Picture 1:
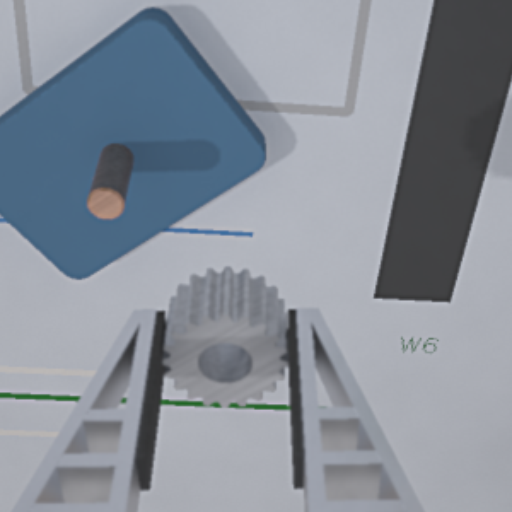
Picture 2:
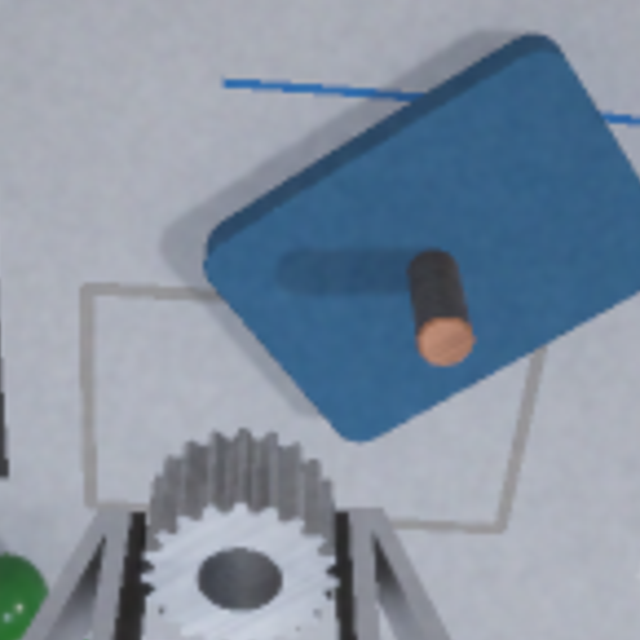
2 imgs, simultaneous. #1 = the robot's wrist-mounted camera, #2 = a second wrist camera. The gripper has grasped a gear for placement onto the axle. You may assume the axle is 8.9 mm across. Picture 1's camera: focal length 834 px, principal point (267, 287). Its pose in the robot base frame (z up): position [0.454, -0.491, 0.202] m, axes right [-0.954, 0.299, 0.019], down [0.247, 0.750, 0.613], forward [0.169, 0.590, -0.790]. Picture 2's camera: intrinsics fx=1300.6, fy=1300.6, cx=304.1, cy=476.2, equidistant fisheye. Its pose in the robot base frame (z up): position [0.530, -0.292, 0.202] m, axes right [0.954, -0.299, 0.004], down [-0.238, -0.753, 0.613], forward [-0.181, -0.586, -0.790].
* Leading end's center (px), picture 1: (227, 313)
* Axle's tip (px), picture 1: (105, 205)
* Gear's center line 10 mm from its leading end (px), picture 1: (226, 346)
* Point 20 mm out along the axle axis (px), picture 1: (93, 253)
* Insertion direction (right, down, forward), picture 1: [-0.02, -0.61, 0.79]
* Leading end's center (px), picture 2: (242, 503)
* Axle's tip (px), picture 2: (445, 343)
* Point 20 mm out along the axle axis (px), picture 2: (458, 417)
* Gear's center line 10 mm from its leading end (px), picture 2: (240, 554)
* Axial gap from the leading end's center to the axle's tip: 40 mm
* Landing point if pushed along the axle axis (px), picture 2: (251, 338)
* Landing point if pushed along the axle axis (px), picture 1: (230, 206)
